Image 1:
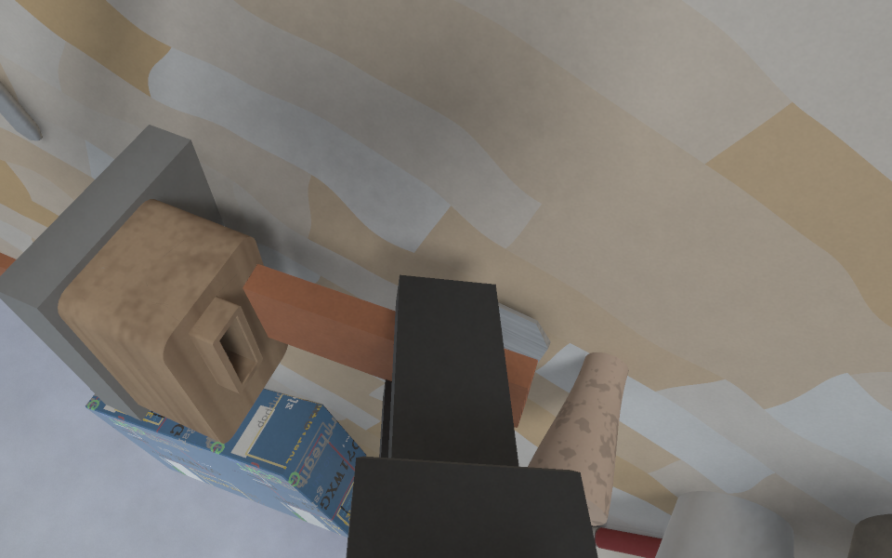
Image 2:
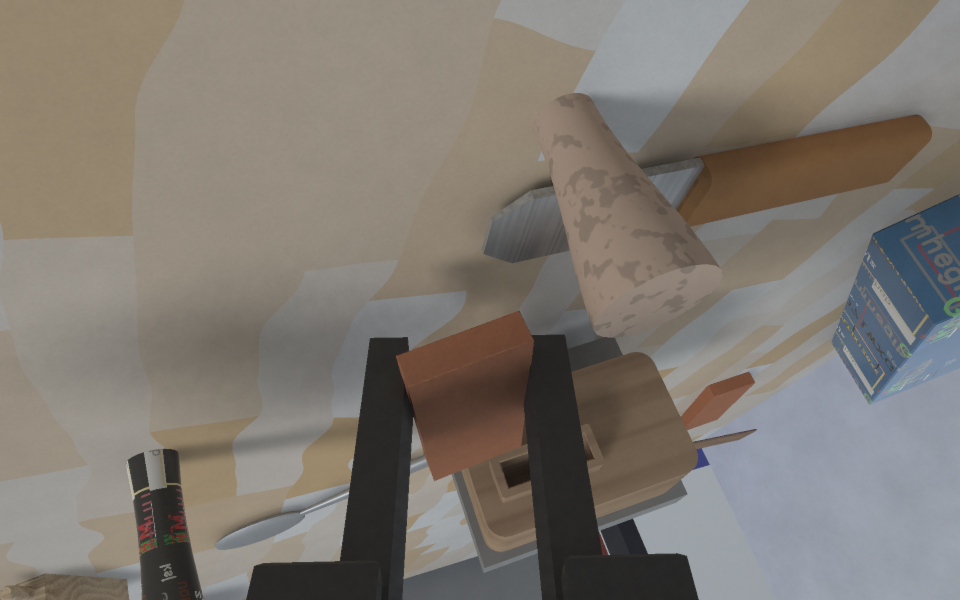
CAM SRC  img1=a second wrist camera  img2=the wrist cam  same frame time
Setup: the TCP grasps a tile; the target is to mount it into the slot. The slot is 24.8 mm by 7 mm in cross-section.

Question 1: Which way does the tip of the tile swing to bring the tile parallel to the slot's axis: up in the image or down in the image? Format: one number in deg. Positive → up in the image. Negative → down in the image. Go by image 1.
2.5

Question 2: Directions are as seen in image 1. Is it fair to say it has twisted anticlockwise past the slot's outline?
Yes

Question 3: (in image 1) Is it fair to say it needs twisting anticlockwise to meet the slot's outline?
No

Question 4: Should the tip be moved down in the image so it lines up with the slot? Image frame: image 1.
Yes

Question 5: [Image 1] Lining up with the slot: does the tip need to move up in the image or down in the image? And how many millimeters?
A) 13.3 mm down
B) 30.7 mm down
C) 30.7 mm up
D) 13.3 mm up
A

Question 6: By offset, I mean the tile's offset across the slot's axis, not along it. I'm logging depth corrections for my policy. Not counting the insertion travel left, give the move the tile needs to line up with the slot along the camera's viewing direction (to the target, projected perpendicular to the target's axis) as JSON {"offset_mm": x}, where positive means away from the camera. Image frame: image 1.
{"offset_mm": 15.1}

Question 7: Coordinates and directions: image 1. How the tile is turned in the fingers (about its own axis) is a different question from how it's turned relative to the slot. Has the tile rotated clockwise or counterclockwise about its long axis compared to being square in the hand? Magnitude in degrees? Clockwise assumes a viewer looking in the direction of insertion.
Counterclockwise, 20.7 degrees

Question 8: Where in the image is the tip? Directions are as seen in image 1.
(262, 302)

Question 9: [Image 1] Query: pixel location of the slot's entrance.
(240, 352)

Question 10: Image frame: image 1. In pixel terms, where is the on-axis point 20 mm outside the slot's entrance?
(308, 381)

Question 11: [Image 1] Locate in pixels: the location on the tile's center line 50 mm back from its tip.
(461, 372)

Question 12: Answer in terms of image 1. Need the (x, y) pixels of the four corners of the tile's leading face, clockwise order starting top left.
(257, 263), (280, 314), (267, 337), (241, 287)

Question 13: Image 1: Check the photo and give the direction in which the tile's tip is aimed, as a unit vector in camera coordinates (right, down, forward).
[-0.93, -0.31, 0.18]

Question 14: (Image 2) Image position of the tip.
(473, 452)

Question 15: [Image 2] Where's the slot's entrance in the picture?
(547, 460)

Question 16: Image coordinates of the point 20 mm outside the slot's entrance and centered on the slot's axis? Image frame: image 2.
(555, 439)

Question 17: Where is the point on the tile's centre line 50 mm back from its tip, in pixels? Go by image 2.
(467, 379)

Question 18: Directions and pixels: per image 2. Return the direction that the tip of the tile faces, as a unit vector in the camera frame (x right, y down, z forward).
[0.01, 0.48, 0.88]

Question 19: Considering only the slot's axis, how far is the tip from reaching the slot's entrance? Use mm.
6.7 mm

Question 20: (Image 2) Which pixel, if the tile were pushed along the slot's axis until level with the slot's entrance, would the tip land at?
(473, 458)

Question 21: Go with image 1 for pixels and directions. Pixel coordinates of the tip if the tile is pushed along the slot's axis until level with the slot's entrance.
(238, 292)

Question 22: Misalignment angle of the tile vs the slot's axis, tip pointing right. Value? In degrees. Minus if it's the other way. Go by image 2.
1.9
